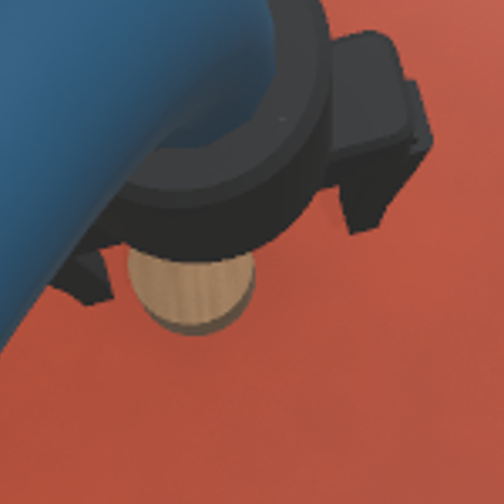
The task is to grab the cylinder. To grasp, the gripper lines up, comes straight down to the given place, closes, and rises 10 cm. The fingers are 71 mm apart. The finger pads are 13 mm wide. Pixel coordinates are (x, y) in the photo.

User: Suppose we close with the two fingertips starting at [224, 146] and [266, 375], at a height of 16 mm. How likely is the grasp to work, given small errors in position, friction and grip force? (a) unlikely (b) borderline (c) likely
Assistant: b
